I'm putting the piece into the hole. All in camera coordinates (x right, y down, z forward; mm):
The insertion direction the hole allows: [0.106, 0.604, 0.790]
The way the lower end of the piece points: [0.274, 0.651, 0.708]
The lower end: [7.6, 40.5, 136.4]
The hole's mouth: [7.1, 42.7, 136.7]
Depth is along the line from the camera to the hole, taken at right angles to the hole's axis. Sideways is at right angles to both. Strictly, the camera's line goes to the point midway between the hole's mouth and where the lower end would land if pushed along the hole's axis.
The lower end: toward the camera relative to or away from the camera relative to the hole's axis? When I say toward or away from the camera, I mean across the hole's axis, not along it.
Away
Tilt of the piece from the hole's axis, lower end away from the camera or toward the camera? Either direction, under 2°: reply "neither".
Toward
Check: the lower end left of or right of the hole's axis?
Right
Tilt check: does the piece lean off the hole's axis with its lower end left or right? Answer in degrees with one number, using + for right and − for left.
9
